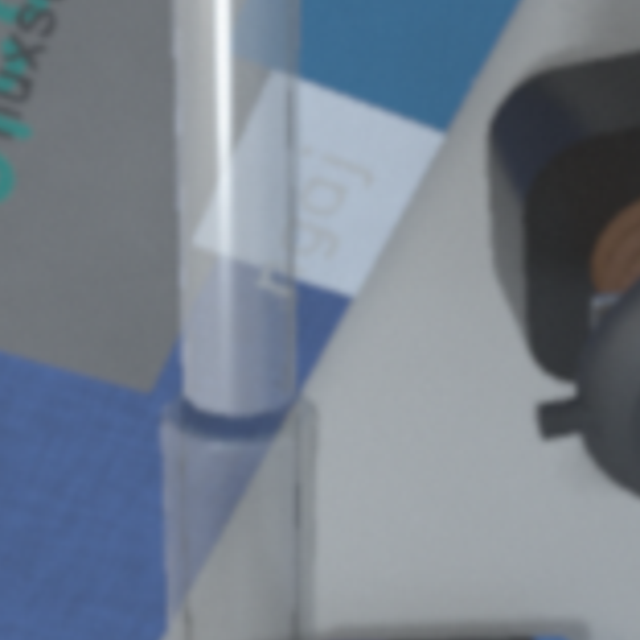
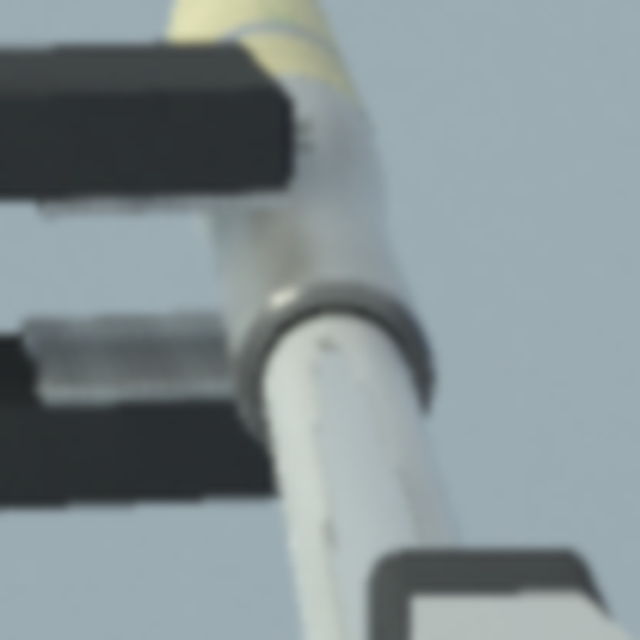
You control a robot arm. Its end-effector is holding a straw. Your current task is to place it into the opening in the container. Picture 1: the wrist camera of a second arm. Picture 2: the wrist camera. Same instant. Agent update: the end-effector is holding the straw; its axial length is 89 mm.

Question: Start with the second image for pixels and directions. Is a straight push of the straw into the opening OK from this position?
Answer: Yes. It's lined up and straight, so push it straight in.
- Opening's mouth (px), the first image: x=239, y=409
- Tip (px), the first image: x=239, y=390
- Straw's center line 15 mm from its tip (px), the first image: x=238, y=209
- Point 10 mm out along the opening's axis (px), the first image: x=238, y=293
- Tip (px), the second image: x=336, y=386
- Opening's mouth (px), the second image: x=335, y=379
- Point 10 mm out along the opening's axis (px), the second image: x=345, y=422
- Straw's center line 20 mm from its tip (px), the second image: x=360, y=479
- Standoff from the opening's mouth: 2 mm
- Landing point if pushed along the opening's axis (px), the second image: x=335, y=379
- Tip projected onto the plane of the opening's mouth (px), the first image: x=239, y=409
